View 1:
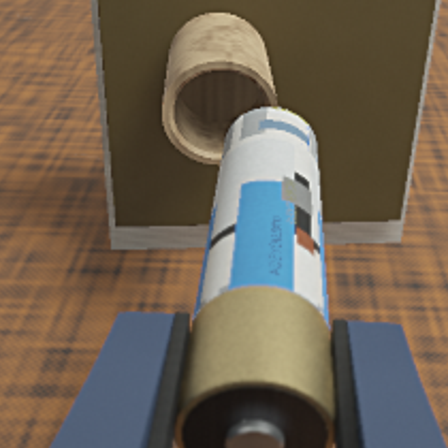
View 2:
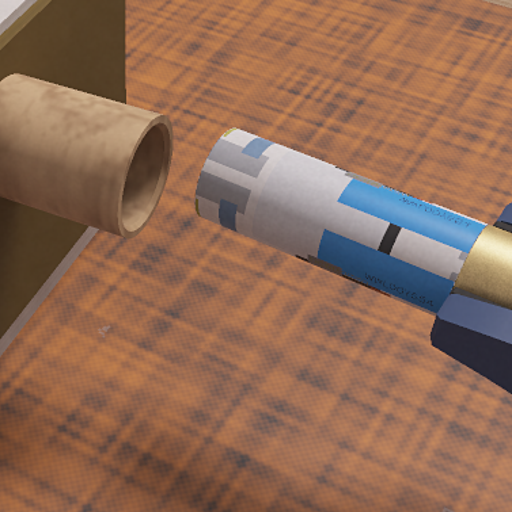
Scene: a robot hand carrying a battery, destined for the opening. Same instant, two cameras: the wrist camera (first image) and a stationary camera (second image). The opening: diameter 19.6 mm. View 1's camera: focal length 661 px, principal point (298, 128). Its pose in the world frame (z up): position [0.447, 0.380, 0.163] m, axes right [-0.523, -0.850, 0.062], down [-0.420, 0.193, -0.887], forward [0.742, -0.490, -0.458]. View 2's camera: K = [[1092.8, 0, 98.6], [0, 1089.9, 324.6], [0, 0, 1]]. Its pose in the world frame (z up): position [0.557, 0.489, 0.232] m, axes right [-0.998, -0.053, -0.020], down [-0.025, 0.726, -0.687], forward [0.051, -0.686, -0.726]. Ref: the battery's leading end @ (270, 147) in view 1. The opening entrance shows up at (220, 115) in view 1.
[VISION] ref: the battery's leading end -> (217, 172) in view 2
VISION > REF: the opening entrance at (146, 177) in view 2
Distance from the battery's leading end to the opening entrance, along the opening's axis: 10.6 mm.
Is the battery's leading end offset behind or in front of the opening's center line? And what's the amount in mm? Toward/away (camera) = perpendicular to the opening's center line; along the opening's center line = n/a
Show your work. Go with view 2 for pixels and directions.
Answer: View 2: tip at (217, 172), opening at (146, 177)
View 1: tip at (270, 147), opening at (220, 115)
Let g be the gap along the axis, d the offset away from view 2's camera, and s the offset downward in view 2
s ≈ -4.8 mm
In view 2 it looks 12.8 mm out along the axis: 0.94 g + 0.33 d = 12.8
In view 1 it looks 9.5 mm across the axis (right is positive): 0.72 d - 0.69 s = 9.5
Solving: g = 10.6 mm, d = 8.6 mm
Answer: Behind, 8.6 mm
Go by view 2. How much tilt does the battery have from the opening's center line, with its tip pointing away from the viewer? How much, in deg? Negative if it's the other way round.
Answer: 4
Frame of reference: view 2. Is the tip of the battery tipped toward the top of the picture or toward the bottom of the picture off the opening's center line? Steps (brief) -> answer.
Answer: Tip at (217, 172)
50 mm back along its center line: (465, 272)
If it were straight, that would be at (476, 250)
The difference has a component of 24.7 px toward the bottom of the picture
At about 5.71 px/mm, that's 24.7 / 5.71 = 4.3 mm
Its back end leans asin(4.3 / 50) = 5° that way, so its tip points toward the top of the picture
Answer: Up
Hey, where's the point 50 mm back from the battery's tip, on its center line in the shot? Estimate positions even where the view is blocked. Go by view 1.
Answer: (260, 337)
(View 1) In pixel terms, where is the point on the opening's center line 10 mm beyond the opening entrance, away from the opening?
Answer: (221, 137)
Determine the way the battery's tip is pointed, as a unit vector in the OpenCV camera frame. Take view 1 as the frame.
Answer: [-0.01, -0.47, 0.88]
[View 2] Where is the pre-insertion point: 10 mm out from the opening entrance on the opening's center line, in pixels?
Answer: (194, 192)
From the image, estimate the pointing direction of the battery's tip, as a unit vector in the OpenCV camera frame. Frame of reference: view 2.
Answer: [-0.83, -0.41, 0.38]
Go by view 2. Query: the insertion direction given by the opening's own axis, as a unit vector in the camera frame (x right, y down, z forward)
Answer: [-0.89, -0.32, 0.33]
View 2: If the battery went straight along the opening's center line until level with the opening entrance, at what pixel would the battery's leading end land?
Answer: (167, 157)
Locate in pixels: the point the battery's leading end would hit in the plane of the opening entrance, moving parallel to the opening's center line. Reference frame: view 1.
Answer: (266, 123)
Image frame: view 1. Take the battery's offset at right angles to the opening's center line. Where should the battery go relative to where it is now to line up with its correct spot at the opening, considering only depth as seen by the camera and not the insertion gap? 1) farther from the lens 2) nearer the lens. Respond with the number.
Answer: 2
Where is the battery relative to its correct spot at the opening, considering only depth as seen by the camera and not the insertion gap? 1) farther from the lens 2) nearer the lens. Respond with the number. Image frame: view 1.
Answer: 1
